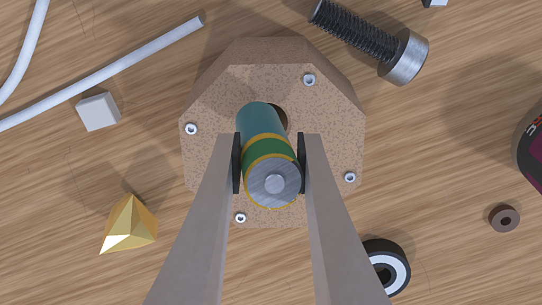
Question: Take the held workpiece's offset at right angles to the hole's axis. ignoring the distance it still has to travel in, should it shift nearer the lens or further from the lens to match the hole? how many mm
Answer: further from the lens, 7.2 mm
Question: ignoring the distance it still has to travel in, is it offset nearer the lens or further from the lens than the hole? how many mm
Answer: nearer the lens, 7.2 mm
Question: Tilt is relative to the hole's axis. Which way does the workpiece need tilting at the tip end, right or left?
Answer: Right
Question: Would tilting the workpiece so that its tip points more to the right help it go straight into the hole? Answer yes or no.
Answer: yes
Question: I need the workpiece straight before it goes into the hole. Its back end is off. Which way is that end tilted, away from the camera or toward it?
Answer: Toward the camera.
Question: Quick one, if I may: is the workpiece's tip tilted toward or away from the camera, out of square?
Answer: Away
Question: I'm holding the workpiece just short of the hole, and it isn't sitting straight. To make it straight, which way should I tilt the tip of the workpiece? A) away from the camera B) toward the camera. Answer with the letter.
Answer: B
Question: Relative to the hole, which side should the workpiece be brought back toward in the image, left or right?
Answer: Right
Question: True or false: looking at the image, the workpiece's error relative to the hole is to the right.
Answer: False
